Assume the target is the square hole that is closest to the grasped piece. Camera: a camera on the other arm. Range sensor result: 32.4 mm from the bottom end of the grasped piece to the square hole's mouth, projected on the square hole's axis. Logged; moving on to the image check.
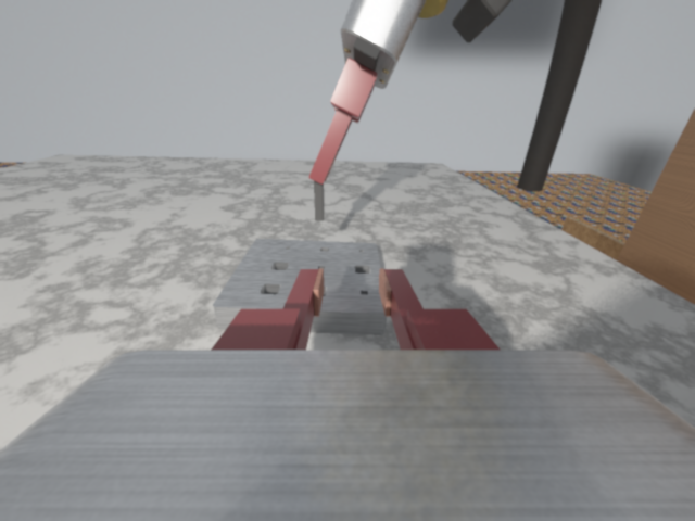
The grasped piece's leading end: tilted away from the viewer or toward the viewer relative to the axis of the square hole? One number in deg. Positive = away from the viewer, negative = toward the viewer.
+10
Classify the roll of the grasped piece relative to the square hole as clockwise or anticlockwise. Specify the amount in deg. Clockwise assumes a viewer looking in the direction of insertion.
Unclear from this view: somewhere between 37° clockwise and 22° anticlockwise. A closer look or another angle would help.
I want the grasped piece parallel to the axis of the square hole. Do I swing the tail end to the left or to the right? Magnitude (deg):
Right, 1°
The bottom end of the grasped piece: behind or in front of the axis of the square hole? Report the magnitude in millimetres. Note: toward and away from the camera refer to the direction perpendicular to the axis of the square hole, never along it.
Hard to tell from this view: somewhere between 8.0 mm in front and 2.0 mm behind. I'd look again from closer, or from another side.
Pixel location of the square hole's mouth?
(324, 249)
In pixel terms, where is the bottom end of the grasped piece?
(319, 218)
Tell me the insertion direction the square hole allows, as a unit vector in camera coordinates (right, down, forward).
[-0.04, 0.88, 0.47]
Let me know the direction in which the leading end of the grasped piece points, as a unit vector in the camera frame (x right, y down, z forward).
[-0.03, 0.79, 0.61]
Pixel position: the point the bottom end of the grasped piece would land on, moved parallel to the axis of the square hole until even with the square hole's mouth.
(319, 249)
